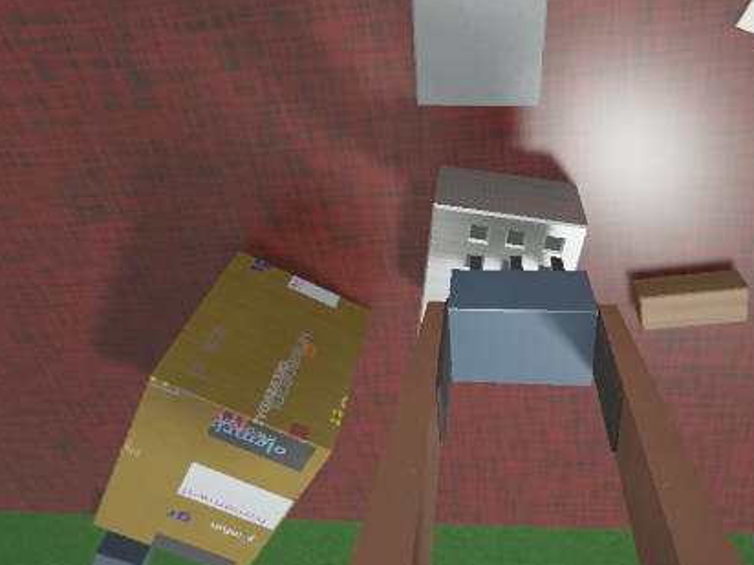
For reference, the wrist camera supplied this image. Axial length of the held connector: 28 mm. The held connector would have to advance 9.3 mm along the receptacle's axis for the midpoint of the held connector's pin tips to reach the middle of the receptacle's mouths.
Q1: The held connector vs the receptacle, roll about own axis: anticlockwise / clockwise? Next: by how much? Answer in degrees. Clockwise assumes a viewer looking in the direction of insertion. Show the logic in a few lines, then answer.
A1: Across its leading end, its midline runs from (471, 276) to (561, 277)
Matched to the receptacle, that would run from (471, 270) to (560, 283)
So it's rolled about 10° anticlockwise
=> anticlockwise, 10 degrees
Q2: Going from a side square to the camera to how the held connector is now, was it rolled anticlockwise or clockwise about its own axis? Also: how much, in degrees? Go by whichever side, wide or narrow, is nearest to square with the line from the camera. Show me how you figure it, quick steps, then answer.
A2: Across its leading end, its midline runs from (471, 276) to (561, 277)
Square to the camera, that would run from (471, 278) to (561, 275)
So it's rolled about 4° clockwise
=> clockwise, 4 degrees
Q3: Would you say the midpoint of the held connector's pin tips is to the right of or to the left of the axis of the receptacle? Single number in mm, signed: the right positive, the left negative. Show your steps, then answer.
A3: Leading end at (515, 276), receptacle at (513, 254)
Gap along the axis ≈ 9.3 mm
Pushed straight in, it lands at (514, 257)
Its miss has a component of 1.1 px to the right
Scale that way ≈ 3.1 px/mm
Offset = 1.1 / 3.1 = 0.4 mm
=> +0.4
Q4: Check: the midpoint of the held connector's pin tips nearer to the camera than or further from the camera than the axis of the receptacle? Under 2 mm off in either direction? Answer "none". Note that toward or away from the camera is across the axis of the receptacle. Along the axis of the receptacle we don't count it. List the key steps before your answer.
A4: Leading end at (515, 276), receptacle at (513, 254)
Gap along the axis ≈ 9.3 mm
Pushed straight in, it lands at (514, 257)
Its miss has a component of 3.1 px further from the camera
Scale that way ≈ 2.47 px/mm
Offset = 3.1 / 2.47 = 1.3 mm
=> none
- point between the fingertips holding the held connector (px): (519, 325)
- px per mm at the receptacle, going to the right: 3.1
